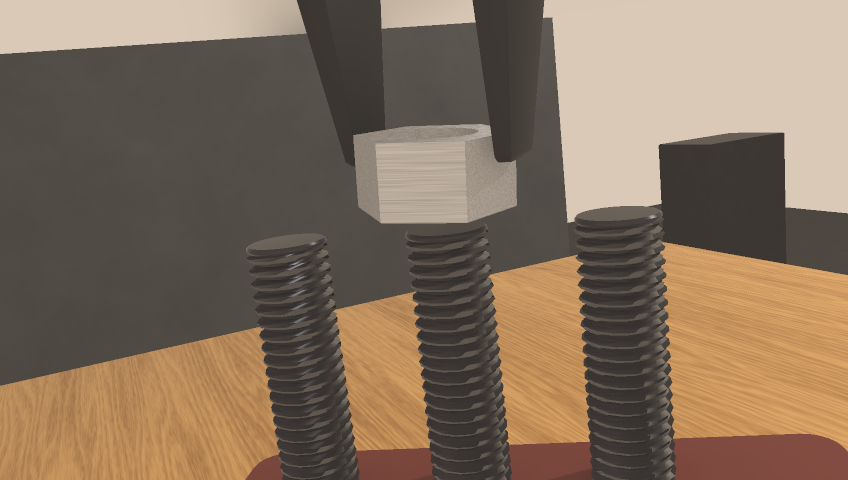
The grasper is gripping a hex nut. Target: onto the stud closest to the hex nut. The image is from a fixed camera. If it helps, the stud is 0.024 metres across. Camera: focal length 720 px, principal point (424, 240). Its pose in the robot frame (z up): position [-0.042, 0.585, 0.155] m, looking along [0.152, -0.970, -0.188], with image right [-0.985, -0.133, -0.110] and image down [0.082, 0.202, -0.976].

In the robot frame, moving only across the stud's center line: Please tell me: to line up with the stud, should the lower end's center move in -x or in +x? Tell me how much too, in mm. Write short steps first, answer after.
Move right ≈ 2.1 mm, along [-0.99, -0.13, 0.00]
Move away from the camera ≈ 1.3 mm, along [0.13, -0.99, 0.00]
x: 2.1 × -0.99 + 1.3 × 0.13 = -1.9 mm
So: -x, 1.9 mm
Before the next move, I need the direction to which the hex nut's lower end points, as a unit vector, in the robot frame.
[0.07, -0.06, -1.00]
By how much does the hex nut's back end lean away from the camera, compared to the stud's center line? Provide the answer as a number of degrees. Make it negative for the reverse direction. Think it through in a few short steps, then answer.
If it were straight, the hex nut would be seen about 82° from end-on
It's seen about 78° from end-on
Its back end leans 82 - 78 = 4° towards the camera, so its lower end points away from the camera
So: -4
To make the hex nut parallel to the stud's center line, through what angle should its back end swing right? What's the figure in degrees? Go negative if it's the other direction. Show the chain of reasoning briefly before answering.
Lower end at (436, 207)
20 mm back along its center line: (432, 134)
If it were straight, that would be at (428, 134)
The difference has a component of 4.6 px right
At about 3.7 px/mm, that's 4.6 / 3.7 = 1.2 mm
Its back end leans asin(1.2 / 20) = 3° that way, so its lower end points left
So: -3
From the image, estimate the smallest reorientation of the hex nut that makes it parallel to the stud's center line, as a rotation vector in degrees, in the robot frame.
[3, 4, 0]
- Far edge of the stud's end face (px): (445, 221)
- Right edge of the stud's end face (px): (484, 223)
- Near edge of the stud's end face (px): (446, 234)
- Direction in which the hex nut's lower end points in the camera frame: [0.05, 0.97, 0.26]
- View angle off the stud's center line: 80°
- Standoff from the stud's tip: 6.3 mm
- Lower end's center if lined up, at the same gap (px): (443, 205)
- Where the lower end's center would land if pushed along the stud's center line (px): (438, 229)
